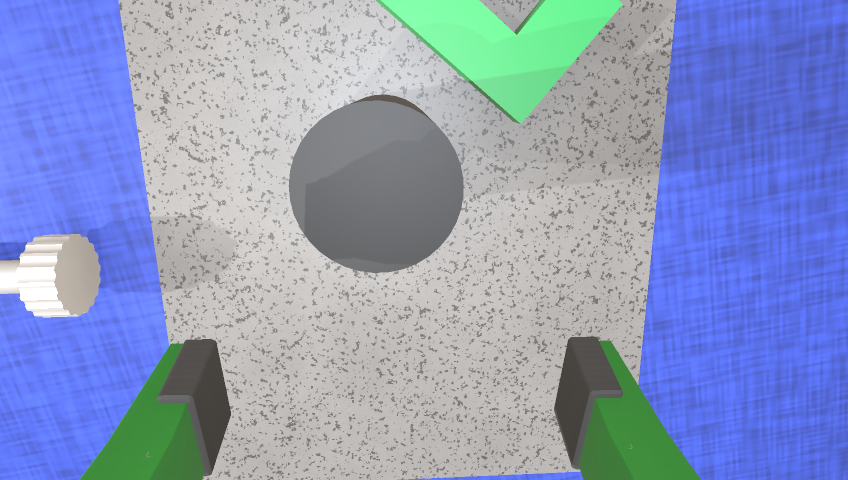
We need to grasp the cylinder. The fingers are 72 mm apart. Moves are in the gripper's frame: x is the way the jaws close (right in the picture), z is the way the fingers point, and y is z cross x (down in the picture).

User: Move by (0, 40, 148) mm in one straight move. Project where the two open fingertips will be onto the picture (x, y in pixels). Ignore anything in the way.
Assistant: (319, 215) and (470, 216)

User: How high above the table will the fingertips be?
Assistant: 14 mm

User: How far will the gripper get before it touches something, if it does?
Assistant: All the way
